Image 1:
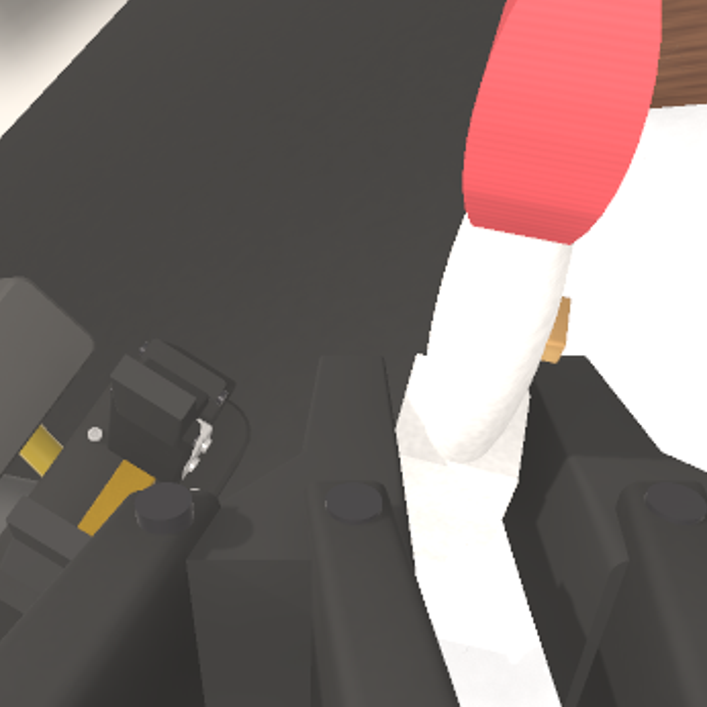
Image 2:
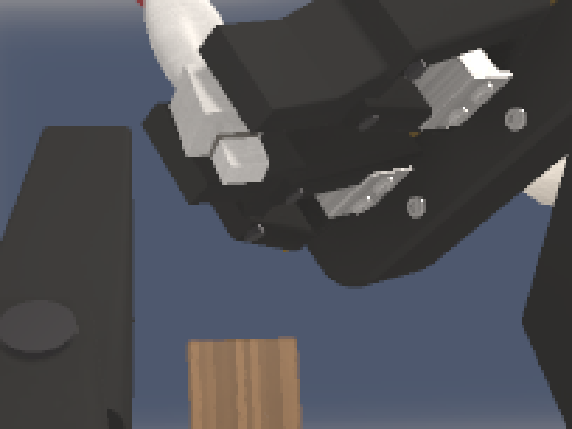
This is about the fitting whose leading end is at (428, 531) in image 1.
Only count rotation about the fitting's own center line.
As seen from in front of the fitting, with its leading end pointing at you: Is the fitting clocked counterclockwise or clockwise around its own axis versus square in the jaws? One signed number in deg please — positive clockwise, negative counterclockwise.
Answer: -16

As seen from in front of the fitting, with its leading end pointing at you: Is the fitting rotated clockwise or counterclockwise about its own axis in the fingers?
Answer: Counterclockwise
